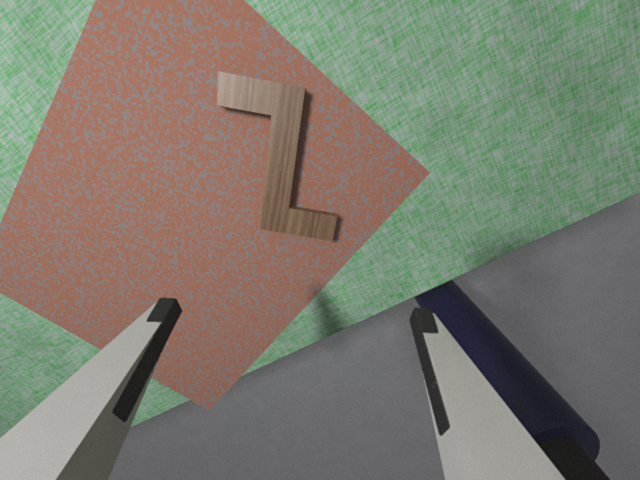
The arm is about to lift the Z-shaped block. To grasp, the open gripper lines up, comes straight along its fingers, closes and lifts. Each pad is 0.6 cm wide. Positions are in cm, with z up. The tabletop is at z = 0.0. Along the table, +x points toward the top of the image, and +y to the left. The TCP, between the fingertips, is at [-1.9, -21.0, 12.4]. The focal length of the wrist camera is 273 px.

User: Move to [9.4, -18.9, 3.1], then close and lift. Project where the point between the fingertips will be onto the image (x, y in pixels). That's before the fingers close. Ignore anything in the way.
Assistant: [270, 55]

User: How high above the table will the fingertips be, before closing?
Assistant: 3.1 cm

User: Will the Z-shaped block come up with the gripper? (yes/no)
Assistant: no
